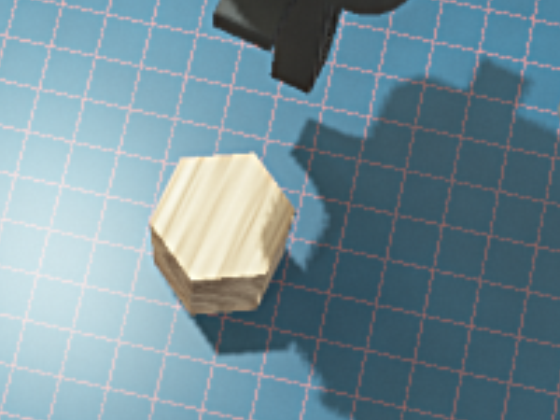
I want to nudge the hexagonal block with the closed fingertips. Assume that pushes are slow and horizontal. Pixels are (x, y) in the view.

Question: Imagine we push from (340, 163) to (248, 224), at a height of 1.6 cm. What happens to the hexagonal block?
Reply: It slides along with almost no turn.

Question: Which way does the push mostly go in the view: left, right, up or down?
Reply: left
